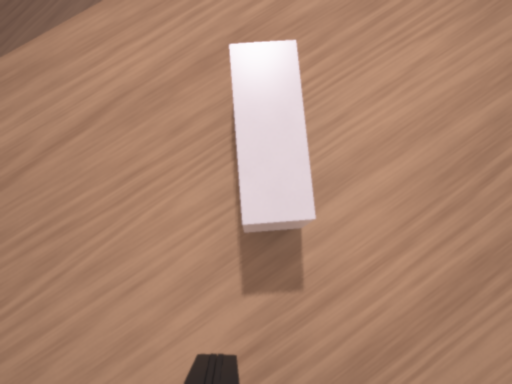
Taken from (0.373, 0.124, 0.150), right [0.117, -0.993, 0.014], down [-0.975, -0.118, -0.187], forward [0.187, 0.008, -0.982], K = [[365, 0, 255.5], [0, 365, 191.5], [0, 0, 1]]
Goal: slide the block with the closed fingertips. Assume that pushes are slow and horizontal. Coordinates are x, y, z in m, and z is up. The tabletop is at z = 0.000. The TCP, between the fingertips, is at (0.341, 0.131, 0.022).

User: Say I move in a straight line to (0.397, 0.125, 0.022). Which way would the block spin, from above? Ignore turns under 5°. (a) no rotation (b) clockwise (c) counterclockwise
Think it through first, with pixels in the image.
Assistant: The push goes from (217, 360) to (255, 192).
In the image, it goes mostly up.
The center of mass is at (268, 143). Projected to the push's height, it's at (269, 138).
The push's line passes through the center of mass.
Pushing up, through the center of mass, slides it with almost no turn.
Answer: a
